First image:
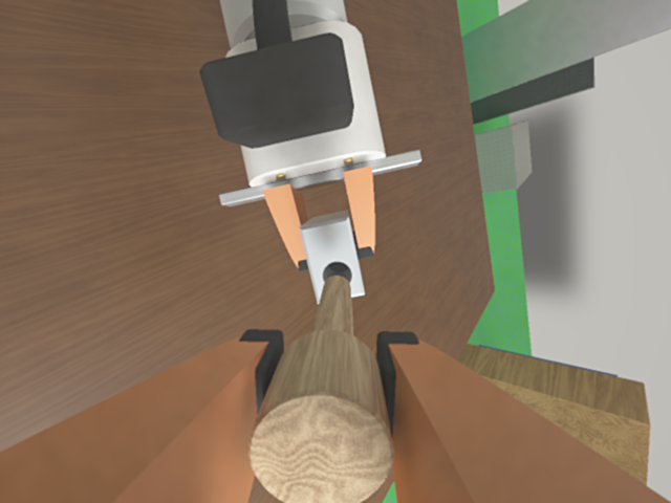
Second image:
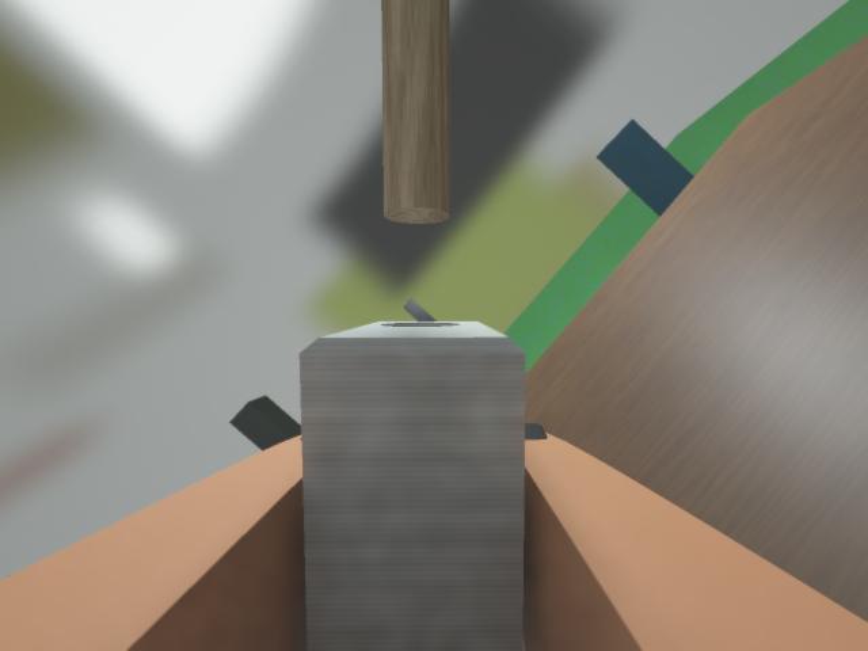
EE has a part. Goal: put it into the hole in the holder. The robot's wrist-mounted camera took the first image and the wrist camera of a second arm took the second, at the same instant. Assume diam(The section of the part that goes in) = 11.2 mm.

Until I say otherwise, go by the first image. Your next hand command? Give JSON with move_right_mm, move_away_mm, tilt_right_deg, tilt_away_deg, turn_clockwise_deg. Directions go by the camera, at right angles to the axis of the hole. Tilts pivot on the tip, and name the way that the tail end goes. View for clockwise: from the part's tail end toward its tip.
{"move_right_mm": -0.4, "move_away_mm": 0.2, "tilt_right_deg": 0, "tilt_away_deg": 0, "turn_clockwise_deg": 0}
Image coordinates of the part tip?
(336, 289)
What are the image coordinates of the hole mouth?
(337, 275)
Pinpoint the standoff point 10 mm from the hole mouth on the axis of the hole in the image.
(336, 282)
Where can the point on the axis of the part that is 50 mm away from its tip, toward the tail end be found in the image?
(329, 367)
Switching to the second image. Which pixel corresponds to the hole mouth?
(420, 324)
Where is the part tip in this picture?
(417, 216)
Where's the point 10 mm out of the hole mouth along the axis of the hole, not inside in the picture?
(420, 266)
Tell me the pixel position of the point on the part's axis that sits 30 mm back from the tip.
(415, 33)
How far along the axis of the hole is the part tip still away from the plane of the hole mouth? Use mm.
19 mm
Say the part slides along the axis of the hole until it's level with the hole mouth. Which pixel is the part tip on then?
(418, 324)
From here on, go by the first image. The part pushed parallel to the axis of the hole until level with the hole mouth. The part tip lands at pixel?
(338, 275)
